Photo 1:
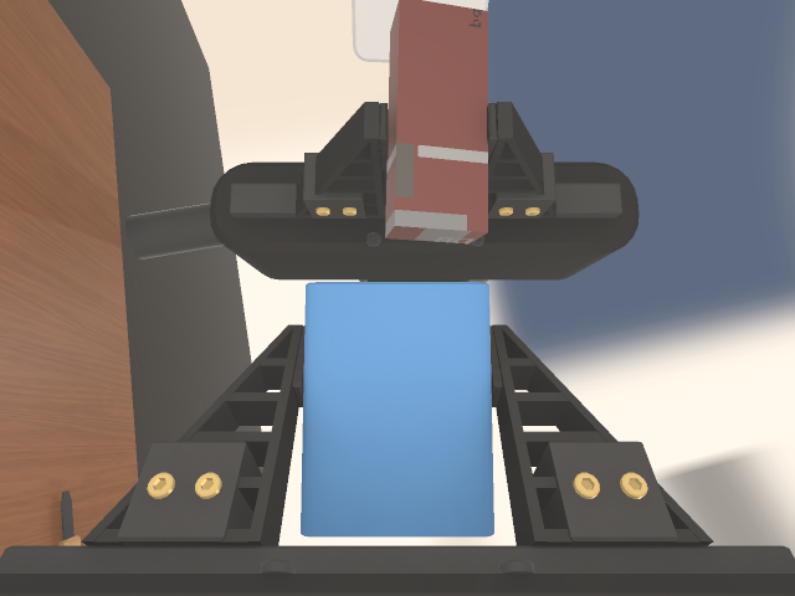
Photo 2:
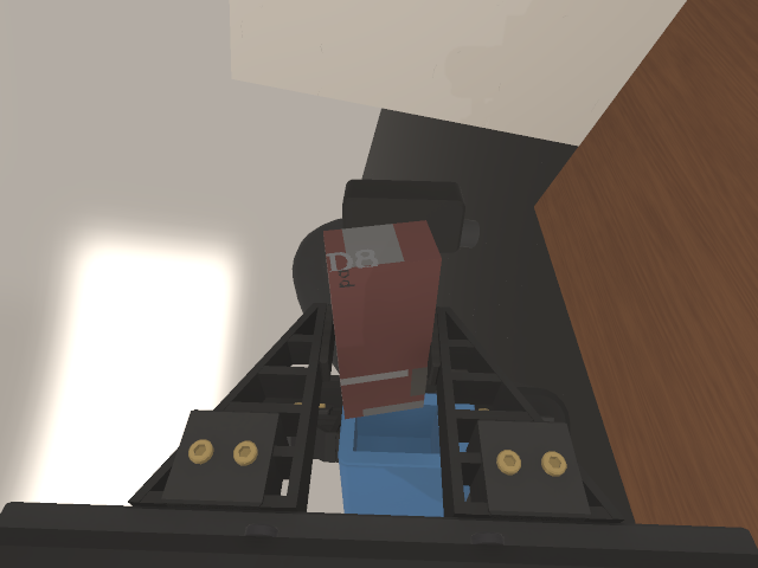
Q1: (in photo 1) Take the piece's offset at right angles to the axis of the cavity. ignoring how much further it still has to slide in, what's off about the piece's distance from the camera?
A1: it's too close
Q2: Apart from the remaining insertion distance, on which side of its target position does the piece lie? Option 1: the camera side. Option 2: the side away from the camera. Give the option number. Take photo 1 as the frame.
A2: 1
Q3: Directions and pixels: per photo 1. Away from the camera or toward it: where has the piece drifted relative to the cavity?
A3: Toward it
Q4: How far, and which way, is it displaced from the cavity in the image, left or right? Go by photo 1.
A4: 5.2 mm right
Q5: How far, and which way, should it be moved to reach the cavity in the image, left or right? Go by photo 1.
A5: 5.2 mm left
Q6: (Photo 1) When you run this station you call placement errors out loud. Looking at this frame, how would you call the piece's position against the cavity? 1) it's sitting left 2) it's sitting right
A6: 2
